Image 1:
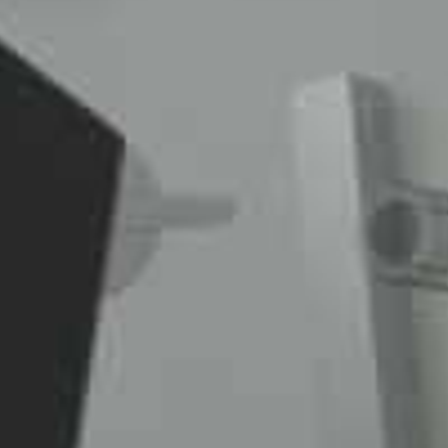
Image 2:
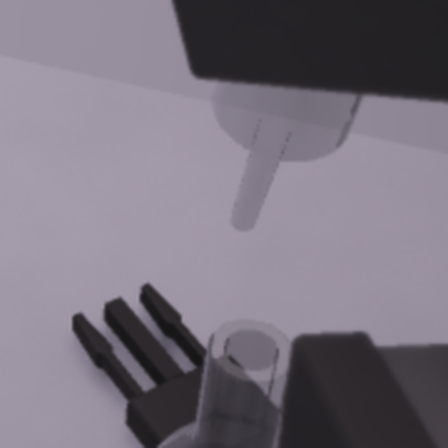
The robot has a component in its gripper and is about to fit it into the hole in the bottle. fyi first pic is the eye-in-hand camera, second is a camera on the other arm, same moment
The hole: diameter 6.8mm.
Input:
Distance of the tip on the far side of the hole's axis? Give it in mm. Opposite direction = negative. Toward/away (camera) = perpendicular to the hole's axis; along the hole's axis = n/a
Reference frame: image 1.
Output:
3.9
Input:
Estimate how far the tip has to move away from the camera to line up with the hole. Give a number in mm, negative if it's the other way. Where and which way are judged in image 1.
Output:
-3.9
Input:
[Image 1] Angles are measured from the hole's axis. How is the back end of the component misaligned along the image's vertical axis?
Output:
Tilted down
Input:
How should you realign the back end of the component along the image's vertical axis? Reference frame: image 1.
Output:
Tilt it up
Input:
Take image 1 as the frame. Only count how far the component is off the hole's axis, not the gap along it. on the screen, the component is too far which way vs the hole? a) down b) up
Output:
a
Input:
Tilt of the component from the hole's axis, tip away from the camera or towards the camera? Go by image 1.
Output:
Away
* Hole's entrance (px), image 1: (394, 231)
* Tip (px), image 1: (226, 210)
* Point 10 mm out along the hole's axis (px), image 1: (339, 221)
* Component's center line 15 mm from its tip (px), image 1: (131, 213)
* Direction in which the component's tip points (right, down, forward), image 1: [0.56, 0.16, 0.82]
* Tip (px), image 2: (242, 221)
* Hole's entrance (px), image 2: (251, 349)
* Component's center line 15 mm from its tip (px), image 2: (271, 136)
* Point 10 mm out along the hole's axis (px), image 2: (261, 297)
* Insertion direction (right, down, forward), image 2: [0.03, 0.74, 0.67]
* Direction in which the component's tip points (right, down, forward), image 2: [-0.04, 0.65, 0.76]
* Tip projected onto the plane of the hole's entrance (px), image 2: (220, 353)
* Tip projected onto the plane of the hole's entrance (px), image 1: (364, 235)
